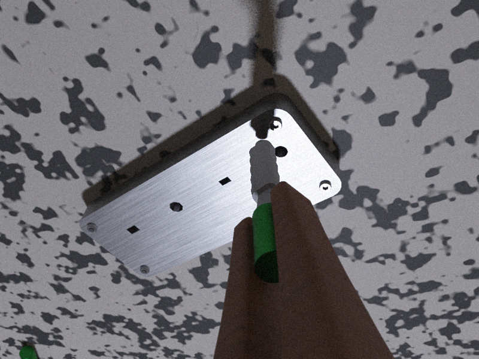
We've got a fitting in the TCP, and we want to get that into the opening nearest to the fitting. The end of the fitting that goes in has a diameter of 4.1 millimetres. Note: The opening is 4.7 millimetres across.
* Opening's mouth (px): (280, 151)
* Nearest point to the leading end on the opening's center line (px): (280, 157)
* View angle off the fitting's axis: 23°
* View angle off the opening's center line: 36°
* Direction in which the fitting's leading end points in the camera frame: [0.00, -0.46, 0.89]
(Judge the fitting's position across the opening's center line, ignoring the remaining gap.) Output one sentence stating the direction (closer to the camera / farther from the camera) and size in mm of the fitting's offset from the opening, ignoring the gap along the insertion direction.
The fitting is 4 mm closer to the camera.
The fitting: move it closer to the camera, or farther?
Farther
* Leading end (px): (261, 145)
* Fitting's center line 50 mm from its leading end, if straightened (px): (247, 270)
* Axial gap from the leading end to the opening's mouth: 3 mm
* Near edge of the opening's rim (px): (281, 145)
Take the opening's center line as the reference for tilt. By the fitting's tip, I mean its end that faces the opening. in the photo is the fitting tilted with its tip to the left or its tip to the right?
left
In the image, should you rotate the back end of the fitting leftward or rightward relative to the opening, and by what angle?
Leftward, 5°
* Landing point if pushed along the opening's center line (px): (262, 140)
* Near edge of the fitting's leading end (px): (261, 139)
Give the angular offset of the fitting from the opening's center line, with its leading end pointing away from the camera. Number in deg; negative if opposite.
13
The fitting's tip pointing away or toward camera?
away
